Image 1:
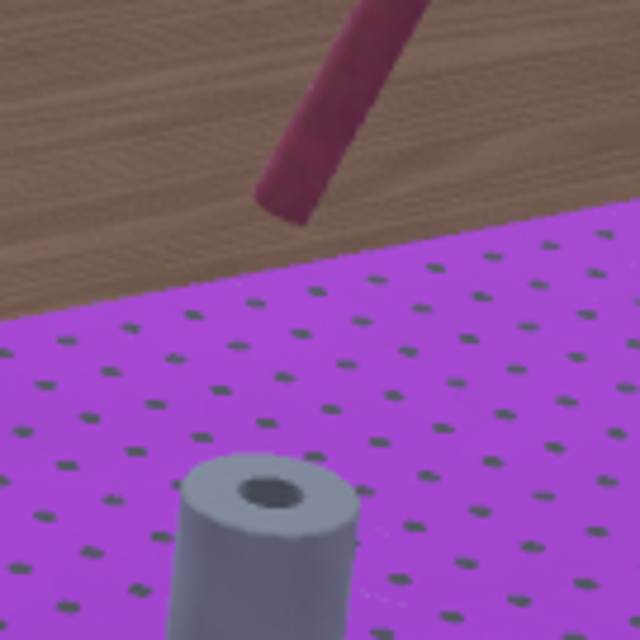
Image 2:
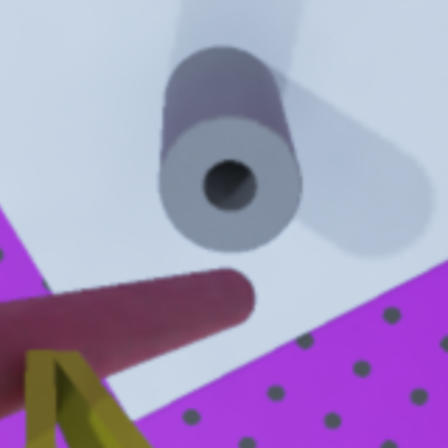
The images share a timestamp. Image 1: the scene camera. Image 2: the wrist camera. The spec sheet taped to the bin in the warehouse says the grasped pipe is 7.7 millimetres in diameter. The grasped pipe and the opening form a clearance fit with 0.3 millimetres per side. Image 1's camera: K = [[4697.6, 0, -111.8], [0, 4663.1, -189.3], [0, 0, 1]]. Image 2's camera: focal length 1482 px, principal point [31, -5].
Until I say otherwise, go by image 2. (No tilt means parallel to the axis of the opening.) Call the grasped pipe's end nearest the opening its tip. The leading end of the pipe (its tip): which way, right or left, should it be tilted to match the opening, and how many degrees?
Left, 10°
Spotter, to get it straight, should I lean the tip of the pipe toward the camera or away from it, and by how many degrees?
Toward the camera, 19°
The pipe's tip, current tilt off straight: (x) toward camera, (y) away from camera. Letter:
y
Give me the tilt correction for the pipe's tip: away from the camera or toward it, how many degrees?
Toward the camera, 19°
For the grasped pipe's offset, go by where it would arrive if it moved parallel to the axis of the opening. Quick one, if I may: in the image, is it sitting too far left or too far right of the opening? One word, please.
left
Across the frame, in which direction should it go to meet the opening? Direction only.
right
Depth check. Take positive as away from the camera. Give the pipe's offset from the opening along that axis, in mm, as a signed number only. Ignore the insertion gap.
+3.8
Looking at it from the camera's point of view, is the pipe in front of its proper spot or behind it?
behind
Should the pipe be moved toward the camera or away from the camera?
toward the camera
